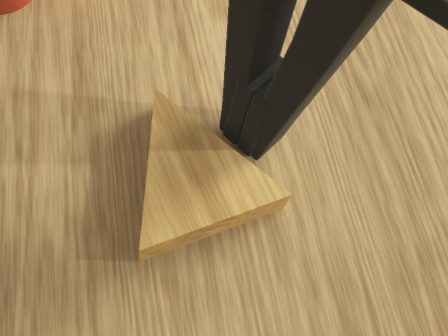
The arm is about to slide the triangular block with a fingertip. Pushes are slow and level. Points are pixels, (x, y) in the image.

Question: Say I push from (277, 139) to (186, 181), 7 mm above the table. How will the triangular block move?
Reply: It slides along with almost no turn.
